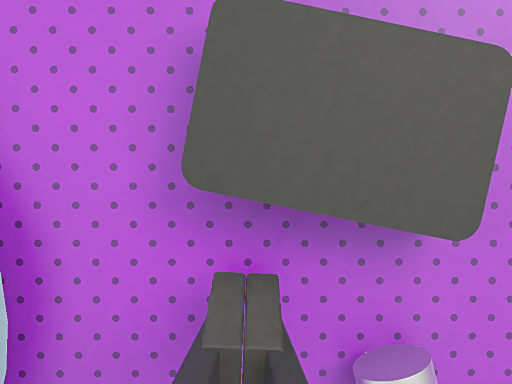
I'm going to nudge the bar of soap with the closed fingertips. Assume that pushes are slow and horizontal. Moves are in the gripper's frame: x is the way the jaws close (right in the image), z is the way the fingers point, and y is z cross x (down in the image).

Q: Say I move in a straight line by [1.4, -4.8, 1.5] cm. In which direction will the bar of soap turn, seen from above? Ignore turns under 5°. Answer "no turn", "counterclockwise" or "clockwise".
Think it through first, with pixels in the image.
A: The push goes from [245, 291] to [296, 134].
In the image, it goes mostly up.
The center of mass is at [339, 122].
The push's line passes left of the center of mass.
Pushing up, left of the center of mass, turns it clockwise.
Answer: clockwise
